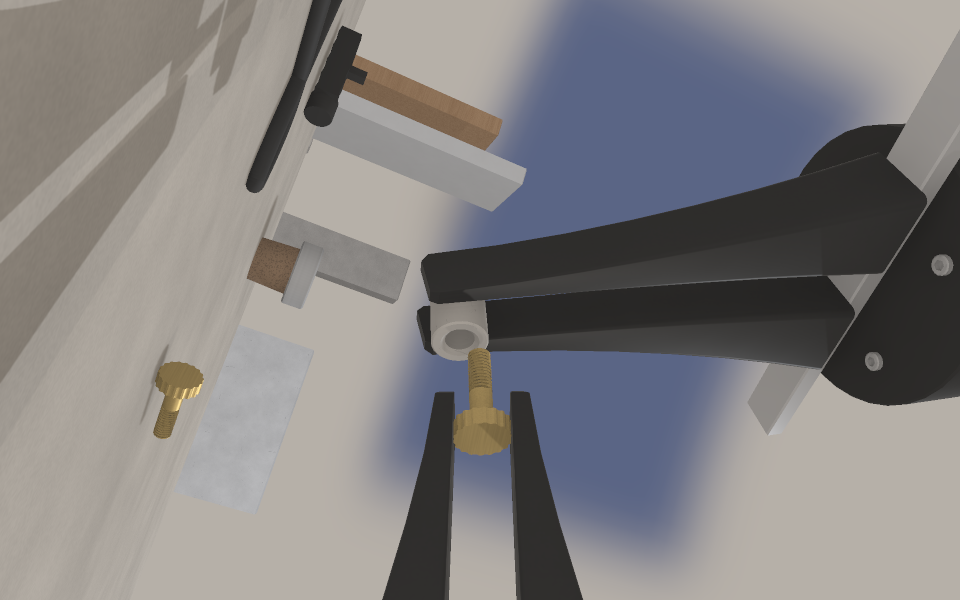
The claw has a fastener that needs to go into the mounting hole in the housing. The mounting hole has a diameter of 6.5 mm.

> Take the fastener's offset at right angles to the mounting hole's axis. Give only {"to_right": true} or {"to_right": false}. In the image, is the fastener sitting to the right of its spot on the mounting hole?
{"to_right": true}

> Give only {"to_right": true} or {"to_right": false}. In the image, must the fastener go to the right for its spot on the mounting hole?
{"to_right": false}

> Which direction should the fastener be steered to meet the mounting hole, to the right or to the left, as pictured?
It should be steered to the left.

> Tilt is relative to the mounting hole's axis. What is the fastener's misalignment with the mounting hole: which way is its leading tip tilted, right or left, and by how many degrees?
Right, 2 degrees

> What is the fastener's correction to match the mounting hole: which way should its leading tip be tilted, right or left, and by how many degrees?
Left, 2 degrees

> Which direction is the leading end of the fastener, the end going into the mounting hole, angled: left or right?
right

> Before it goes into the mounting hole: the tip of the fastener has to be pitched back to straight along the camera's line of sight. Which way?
Away from the lens

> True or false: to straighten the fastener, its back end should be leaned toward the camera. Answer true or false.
true

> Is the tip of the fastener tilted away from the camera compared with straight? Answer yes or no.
no

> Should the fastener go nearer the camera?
Yes

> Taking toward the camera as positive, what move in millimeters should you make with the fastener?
1 mm
